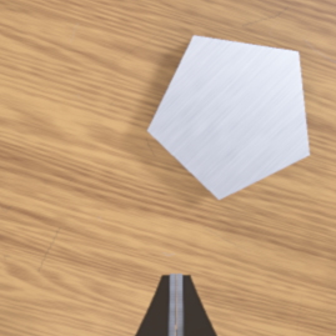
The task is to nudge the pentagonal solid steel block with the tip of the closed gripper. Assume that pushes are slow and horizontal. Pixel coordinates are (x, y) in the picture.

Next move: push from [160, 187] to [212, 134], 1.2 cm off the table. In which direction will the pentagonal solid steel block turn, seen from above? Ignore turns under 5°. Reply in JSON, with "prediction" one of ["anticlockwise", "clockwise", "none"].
{"prediction": "none"}
